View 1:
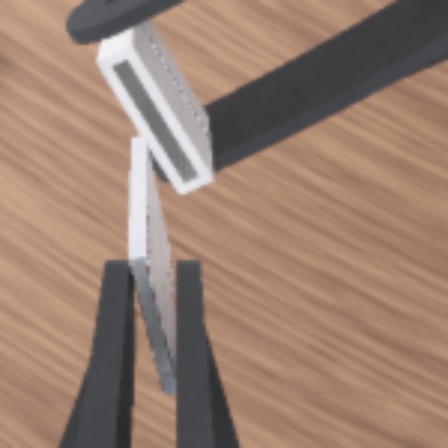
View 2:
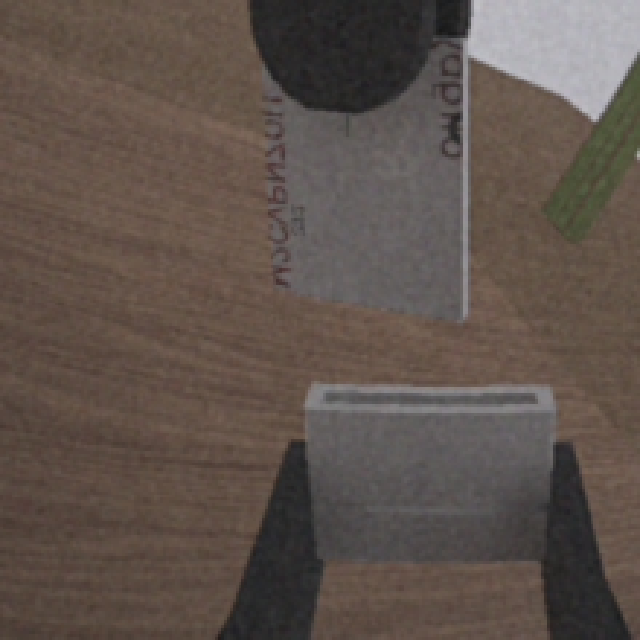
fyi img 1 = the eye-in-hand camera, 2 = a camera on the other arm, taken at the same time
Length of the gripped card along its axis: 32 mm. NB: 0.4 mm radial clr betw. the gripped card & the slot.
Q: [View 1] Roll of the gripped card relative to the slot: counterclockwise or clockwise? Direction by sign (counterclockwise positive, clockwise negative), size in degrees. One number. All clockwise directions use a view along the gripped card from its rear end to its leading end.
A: -18

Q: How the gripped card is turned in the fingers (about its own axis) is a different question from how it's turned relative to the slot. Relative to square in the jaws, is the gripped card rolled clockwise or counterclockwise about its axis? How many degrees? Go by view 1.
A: 9° counterclockwise

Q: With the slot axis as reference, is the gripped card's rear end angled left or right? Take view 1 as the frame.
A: right

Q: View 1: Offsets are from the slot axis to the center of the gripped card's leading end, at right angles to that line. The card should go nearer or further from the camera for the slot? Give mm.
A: Nearer, 8.6 mm.

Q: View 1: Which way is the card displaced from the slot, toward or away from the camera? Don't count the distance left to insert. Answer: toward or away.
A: away
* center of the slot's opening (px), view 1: (156, 123)
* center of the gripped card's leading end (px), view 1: (152, 201)
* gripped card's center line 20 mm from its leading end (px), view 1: (154, 275)
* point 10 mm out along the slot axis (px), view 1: (155, 153)
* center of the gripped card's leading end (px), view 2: (366, 303)
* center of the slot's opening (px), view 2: (429, 399)
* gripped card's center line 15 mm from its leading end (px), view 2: (363, 183)
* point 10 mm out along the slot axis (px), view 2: (429, 324)
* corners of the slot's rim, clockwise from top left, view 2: (324, 390), (536, 392), (538, 404), (321, 402)
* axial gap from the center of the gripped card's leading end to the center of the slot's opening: 10.6 mm
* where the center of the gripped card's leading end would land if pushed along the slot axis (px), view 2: (369, 380)
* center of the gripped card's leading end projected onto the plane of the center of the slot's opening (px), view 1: (154, 168)
